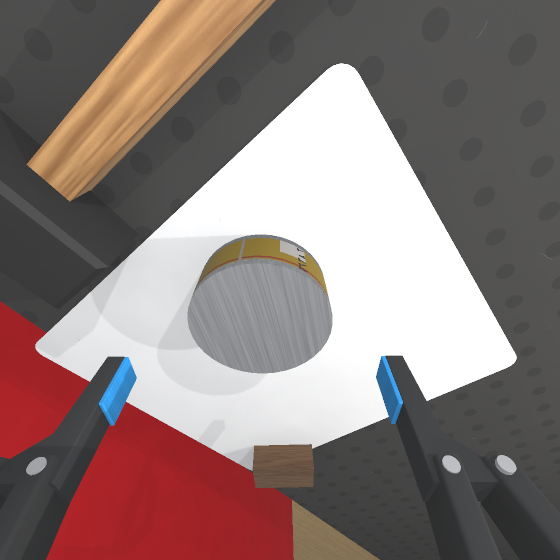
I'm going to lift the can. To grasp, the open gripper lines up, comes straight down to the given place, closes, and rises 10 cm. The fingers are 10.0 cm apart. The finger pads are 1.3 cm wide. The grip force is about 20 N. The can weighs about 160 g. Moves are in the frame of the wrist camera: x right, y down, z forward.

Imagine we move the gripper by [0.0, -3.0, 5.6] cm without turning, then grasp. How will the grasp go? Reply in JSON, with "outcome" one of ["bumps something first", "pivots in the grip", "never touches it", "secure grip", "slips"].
{"outcome": "secure grip"}

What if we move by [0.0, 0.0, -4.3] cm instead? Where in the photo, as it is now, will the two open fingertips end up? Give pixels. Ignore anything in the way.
[53, 414] and [431, 413]

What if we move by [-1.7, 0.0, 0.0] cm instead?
[92, 367] and [336, 366]

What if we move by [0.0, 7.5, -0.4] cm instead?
[128, 558] and [381, 557]

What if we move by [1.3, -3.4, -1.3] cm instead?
[152, 283] and [425, 282]

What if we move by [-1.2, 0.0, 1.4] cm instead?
[121, 358] and [340, 357]

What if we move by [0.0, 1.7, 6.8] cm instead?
[185, 363] and [343, 362]

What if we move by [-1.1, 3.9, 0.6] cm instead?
[115, 452] and [348, 451]

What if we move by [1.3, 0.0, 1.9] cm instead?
[179, 355] and [391, 354]
